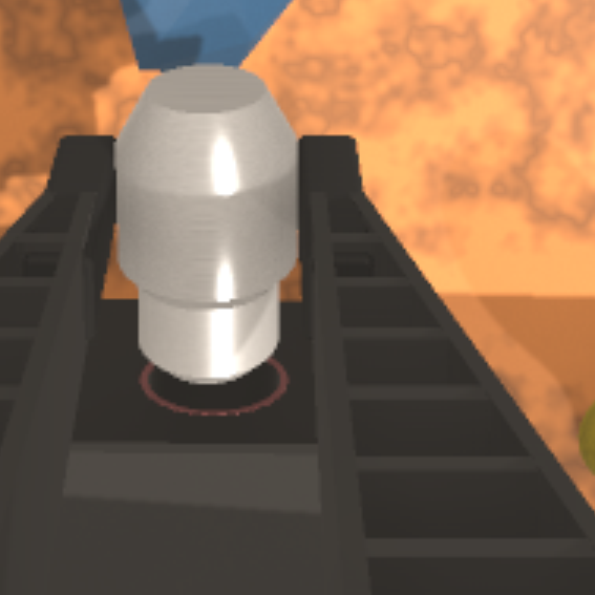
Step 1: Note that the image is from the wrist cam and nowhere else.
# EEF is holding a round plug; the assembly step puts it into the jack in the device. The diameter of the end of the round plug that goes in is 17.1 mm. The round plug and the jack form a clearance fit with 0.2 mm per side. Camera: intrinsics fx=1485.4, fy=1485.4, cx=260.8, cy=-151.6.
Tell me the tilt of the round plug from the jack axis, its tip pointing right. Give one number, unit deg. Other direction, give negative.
1.0
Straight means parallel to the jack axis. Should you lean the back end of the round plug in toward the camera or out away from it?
away
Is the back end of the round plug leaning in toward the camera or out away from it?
toward
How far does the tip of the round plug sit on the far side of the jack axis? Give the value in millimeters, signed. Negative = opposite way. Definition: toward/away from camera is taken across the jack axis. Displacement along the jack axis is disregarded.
-13.0
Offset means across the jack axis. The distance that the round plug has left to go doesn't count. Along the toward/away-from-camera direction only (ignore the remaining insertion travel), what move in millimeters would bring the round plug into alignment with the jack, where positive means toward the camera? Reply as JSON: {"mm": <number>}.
{"mm": -13.0}
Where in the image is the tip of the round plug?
(208, 354)
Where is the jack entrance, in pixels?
(214, 378)
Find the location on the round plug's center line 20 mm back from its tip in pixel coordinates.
(207, 207)
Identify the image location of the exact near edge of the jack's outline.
(214, 411)
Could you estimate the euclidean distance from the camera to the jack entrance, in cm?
20.9 cm
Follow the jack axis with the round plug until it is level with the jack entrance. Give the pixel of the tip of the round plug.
(208, 428)
